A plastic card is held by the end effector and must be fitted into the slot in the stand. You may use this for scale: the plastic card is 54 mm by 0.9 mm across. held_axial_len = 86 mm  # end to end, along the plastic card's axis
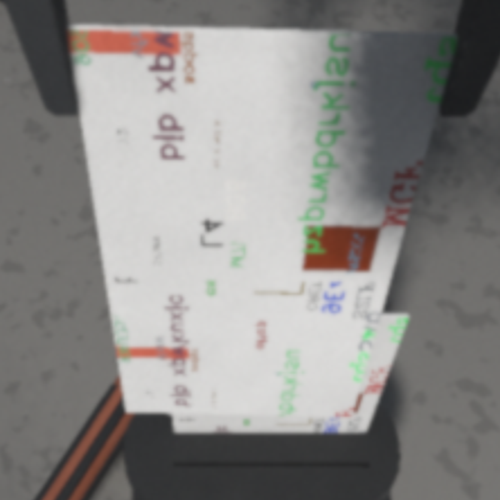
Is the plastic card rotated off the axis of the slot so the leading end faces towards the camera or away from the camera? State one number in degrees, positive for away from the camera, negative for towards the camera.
-8
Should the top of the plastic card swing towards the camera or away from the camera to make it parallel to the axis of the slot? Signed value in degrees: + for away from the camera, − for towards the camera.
-8
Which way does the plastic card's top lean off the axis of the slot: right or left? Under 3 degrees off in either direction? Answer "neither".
neither
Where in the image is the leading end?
(238,413)
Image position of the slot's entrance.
(271,464)
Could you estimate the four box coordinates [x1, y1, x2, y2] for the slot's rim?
[176, 462, 365, 466]
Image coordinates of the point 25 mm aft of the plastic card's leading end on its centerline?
(243,340)
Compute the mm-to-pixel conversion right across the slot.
3.6
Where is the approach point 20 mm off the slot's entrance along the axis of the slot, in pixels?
(275,429)
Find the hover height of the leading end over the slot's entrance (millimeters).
29.0
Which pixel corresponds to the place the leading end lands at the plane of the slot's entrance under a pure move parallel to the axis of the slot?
(236,466)
